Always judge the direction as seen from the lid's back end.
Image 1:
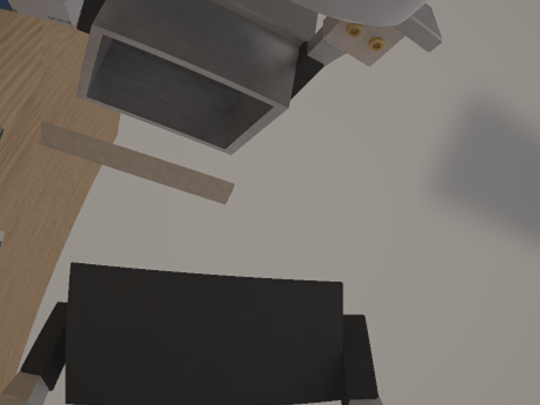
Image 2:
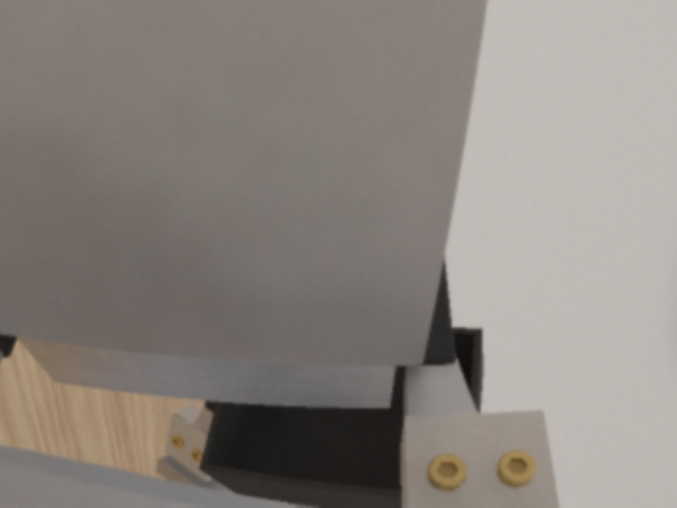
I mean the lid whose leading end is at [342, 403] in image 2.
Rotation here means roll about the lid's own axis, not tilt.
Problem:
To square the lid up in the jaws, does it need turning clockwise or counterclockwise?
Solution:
counterclockwise
